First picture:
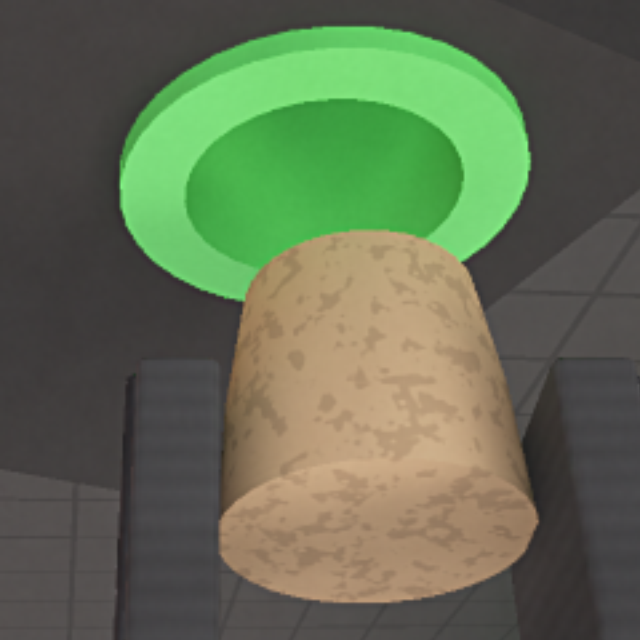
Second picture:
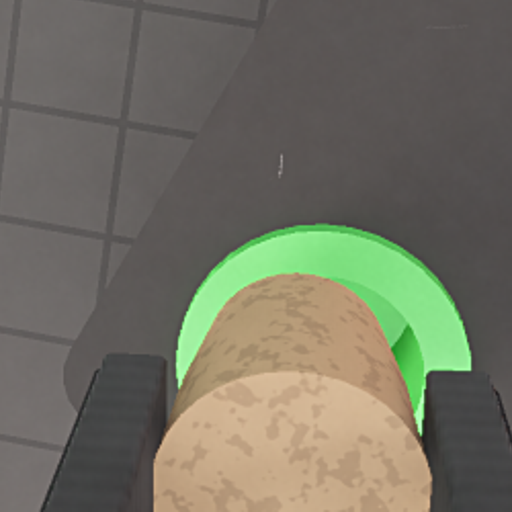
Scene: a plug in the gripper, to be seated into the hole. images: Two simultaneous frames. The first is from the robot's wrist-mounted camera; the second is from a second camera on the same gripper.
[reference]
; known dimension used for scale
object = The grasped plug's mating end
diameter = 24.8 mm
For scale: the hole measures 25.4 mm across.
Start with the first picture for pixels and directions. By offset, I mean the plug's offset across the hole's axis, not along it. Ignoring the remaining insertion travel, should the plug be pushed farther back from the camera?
No.

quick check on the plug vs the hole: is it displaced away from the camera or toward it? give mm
away from the camera, 6.5 mm

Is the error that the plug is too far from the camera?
Yes

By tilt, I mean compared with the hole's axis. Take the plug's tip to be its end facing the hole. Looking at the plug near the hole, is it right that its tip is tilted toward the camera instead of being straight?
No

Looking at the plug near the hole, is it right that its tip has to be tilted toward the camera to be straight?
Yes

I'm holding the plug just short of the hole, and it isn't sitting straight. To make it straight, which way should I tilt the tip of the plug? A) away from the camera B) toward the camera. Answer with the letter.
B

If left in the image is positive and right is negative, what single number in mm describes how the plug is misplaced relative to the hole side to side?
-2.1 mm

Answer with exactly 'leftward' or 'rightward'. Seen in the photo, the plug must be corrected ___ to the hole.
leftward

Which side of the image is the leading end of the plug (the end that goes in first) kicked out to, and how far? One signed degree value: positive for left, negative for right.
-1.9°
